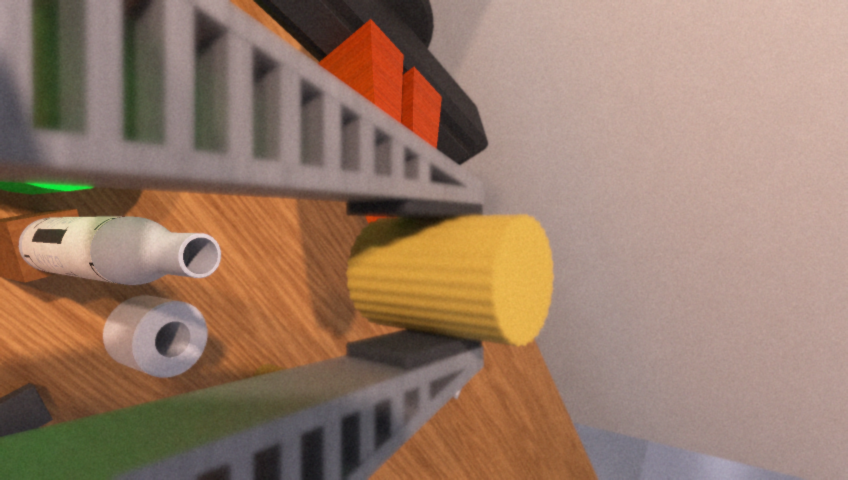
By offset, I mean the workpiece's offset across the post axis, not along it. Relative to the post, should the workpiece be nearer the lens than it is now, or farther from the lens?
Farther
